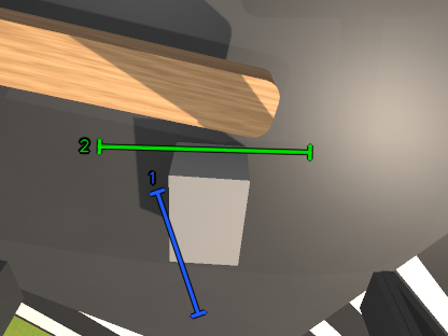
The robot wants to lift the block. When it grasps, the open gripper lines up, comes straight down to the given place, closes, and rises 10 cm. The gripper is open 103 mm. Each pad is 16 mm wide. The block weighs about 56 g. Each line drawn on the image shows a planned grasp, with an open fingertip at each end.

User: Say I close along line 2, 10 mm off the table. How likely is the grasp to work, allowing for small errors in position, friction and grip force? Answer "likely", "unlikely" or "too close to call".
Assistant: likely
